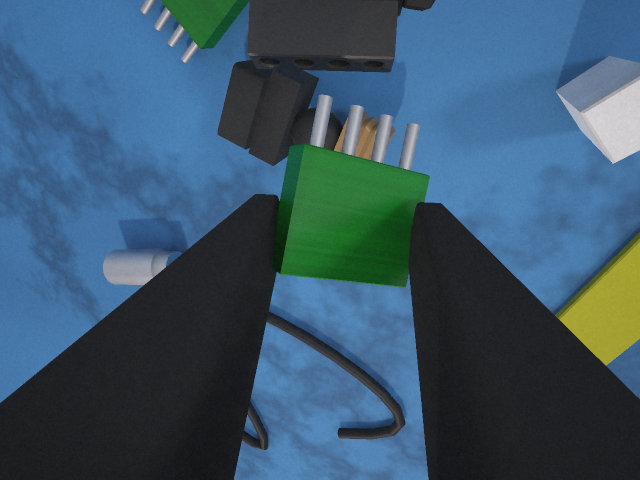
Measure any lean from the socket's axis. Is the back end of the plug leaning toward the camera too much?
No

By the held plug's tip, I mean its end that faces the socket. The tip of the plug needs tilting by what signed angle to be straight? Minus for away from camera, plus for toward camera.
-2°

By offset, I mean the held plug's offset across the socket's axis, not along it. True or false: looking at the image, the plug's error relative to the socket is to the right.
True

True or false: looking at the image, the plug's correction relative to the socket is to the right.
False

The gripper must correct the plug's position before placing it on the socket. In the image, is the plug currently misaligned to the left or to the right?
To the right

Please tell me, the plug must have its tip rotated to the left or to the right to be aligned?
To the left.

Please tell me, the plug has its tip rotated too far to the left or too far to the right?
Too far to the right.

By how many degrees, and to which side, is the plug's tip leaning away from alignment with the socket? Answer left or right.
8 degrees, right
